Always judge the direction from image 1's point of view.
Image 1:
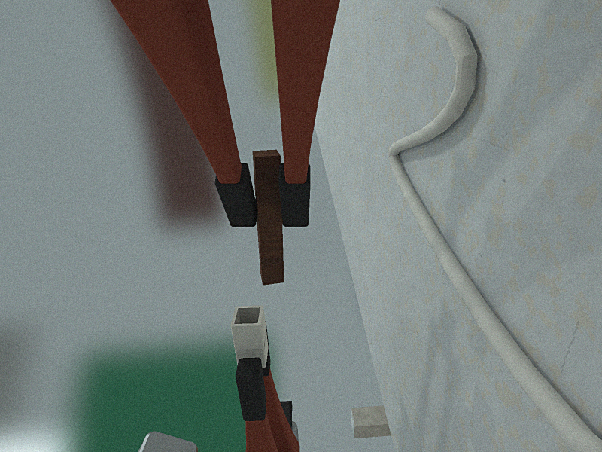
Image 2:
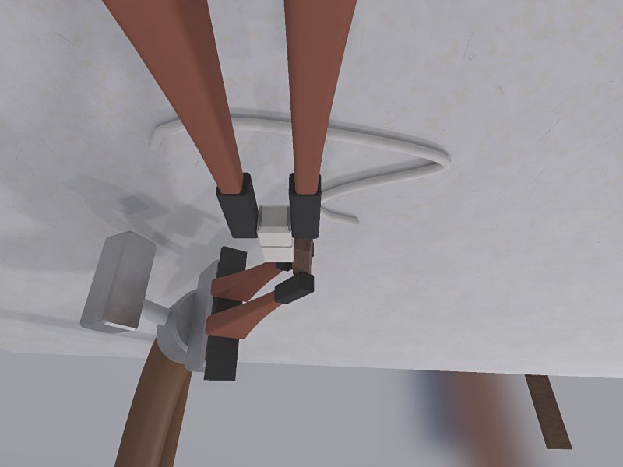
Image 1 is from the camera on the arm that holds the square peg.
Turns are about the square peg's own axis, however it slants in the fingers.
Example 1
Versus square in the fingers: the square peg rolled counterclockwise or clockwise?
Counterclockwise
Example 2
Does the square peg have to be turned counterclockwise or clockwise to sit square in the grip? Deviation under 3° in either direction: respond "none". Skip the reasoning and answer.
Clockwise
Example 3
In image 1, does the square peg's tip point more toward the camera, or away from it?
Away
